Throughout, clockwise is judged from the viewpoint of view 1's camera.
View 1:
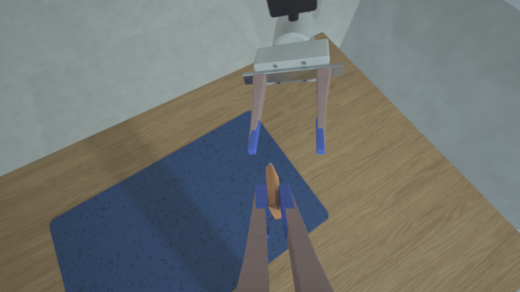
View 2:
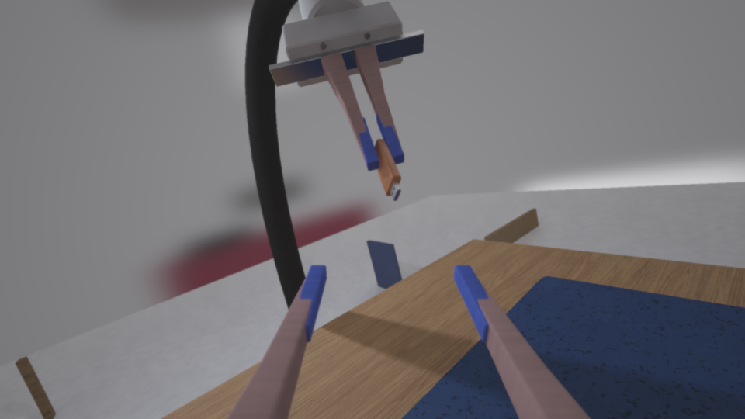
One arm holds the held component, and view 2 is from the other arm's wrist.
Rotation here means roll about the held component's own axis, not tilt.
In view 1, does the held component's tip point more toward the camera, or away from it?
away
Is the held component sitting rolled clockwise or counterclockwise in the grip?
counterclockwise
